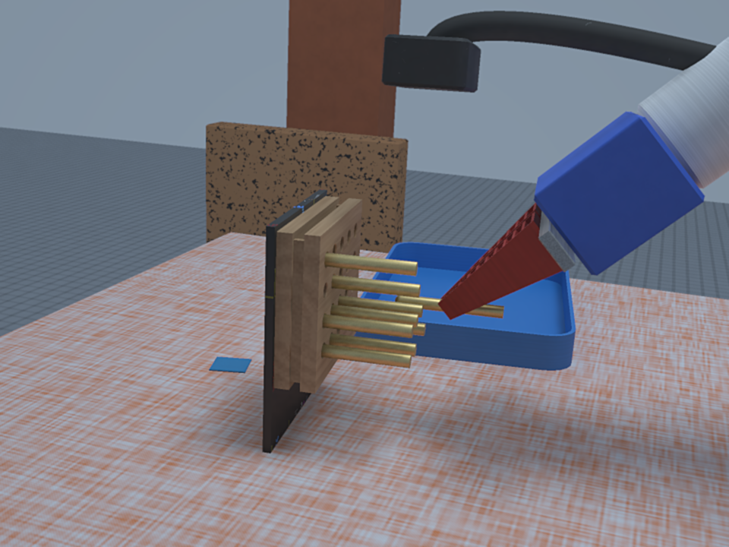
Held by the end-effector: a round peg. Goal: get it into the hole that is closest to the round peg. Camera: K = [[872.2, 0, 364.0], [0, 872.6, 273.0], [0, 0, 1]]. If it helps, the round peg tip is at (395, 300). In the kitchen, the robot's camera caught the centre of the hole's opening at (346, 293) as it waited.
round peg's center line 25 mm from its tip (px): (443, 305)
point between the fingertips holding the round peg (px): (445, 309)
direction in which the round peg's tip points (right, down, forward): [-0.98, -0.10, 0.19]
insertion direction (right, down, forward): [-0.98, -0.10, 0.19]
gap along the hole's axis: 27 mm
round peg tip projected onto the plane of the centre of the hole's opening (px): (344, 294)

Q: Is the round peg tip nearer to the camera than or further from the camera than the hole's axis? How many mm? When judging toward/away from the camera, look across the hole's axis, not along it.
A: Unclear from this view: somewhere between 14 mm nearer and 3 mm nearer. I'd look again from closer, or from another side.

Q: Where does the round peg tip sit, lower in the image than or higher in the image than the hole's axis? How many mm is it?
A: lower, 1 mm
